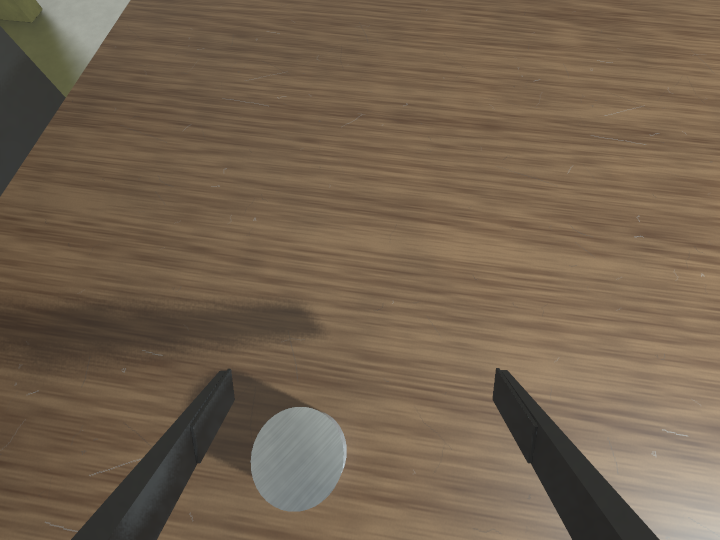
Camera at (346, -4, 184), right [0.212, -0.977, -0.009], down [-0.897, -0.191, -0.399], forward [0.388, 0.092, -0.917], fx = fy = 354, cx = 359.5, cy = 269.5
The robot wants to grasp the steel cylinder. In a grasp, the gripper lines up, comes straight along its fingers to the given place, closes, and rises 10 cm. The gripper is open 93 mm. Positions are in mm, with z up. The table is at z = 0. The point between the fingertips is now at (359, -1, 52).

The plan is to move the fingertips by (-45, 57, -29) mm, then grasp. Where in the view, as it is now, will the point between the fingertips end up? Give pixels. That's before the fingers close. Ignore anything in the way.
(199, 474)

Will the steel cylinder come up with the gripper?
No

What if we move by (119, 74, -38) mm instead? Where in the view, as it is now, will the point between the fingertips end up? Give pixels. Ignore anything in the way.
(285, 161)

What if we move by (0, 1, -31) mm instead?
(361, 390)

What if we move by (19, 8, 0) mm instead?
(353, 327)

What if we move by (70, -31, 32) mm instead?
(492, 185)

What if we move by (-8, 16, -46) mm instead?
(327, 403)

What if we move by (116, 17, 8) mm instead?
(379, 120)

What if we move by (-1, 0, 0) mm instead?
(362, 387)
